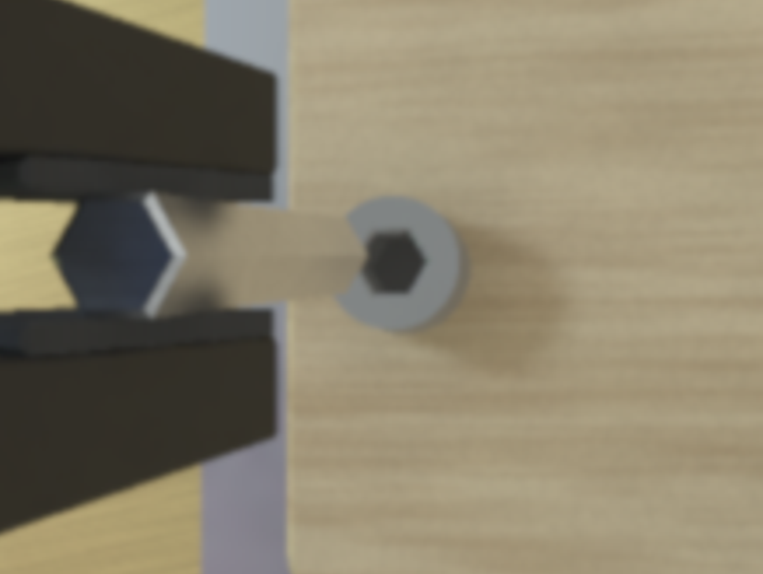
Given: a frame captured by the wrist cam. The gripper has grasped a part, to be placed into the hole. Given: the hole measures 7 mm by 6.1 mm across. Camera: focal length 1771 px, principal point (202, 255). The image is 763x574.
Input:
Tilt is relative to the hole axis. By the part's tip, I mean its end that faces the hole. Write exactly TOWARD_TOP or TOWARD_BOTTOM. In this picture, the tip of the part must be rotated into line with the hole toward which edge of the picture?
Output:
TOWARD_BOTTOM

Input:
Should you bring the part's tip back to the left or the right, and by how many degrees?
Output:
The right, 2.2°

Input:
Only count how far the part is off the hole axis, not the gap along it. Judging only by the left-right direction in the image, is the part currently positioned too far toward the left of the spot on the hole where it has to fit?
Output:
No

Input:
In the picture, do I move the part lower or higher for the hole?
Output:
Move it higher in the picture.
